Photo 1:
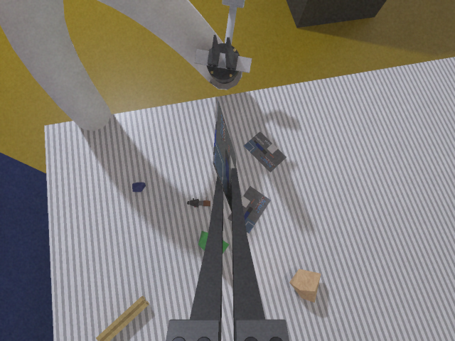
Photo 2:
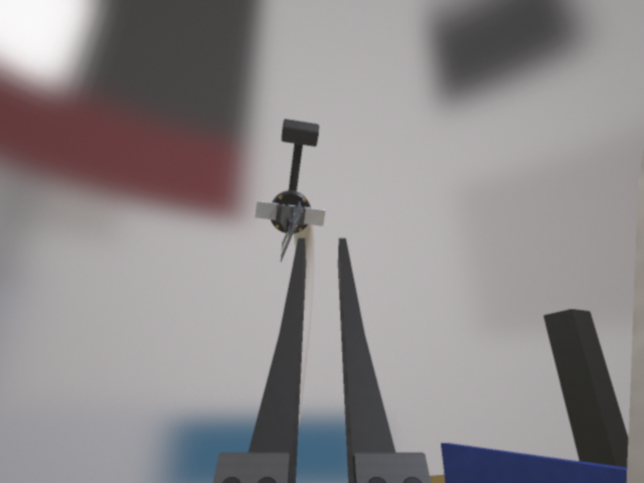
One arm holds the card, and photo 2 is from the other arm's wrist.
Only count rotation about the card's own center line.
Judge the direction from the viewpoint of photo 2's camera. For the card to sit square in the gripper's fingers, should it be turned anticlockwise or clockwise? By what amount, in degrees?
Anticlockwise, 16 degrees

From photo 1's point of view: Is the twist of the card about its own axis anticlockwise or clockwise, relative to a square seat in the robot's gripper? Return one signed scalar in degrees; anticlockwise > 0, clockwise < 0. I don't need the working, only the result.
16

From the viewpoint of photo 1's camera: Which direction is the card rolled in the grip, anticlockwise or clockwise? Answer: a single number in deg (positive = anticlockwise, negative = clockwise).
16

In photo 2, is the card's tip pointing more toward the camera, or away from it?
Toward
